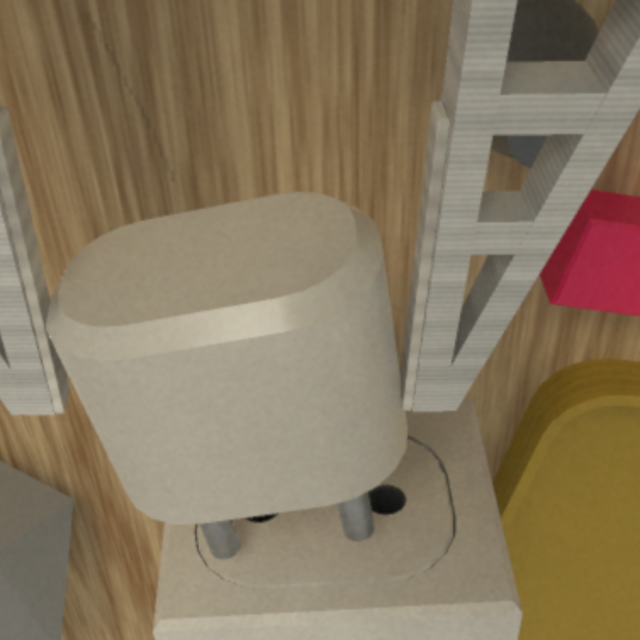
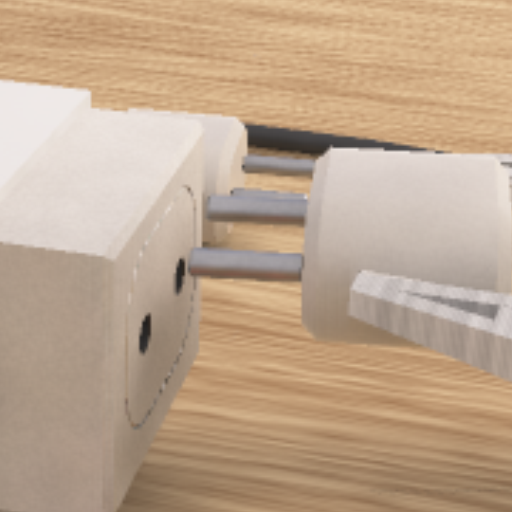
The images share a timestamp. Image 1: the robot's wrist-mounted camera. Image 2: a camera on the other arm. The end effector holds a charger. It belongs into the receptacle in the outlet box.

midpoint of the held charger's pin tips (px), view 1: [292, 540]
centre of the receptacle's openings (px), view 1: [322, 503]
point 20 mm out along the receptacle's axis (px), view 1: [315, 404]
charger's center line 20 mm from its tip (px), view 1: [261, 441]
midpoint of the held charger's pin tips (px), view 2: [198, 233]
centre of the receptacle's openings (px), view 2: [163, 304]
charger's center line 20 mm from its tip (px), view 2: [327, 241]
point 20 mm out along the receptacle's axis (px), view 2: [289, 321]
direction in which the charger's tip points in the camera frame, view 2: [-1.00, -0.05, 0.08]
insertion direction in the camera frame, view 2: [-0.98, -0.11, 0.18]
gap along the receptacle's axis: 4.3 mm
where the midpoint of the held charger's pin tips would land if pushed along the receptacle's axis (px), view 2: [171, 230]
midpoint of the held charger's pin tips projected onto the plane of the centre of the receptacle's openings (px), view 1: [294, 559]
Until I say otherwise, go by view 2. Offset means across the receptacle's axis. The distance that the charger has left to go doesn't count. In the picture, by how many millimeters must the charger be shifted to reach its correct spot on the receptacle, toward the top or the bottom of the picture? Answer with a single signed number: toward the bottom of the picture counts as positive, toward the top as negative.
+11.4 mm
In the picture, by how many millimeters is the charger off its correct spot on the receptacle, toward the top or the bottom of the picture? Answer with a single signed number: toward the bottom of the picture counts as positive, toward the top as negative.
-11.4 mm
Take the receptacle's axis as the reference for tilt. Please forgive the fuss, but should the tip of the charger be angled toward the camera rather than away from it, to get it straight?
No
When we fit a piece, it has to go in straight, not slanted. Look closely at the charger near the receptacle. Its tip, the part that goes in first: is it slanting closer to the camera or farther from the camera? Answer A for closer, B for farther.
A
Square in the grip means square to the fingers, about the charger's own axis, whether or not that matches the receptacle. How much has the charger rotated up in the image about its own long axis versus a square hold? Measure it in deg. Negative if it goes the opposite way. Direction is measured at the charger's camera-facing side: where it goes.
0
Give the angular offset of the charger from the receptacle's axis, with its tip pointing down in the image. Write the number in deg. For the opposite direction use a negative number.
4
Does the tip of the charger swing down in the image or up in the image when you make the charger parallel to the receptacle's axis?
up
